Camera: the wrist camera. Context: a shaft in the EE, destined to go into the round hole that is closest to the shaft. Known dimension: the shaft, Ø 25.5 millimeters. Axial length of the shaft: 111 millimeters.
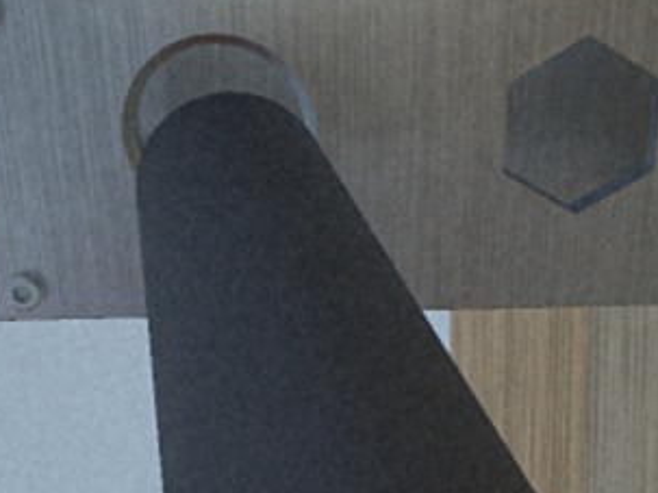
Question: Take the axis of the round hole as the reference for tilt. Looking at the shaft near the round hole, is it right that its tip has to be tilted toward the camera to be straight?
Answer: Yes
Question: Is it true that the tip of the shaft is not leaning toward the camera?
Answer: Yes
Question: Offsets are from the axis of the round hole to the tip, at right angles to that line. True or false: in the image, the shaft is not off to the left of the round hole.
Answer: True
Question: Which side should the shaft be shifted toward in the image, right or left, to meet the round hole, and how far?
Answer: Left, 3.3 mm
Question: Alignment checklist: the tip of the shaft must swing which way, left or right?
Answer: right
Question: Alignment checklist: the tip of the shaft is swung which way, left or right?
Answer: left
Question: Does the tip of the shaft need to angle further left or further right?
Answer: Further right
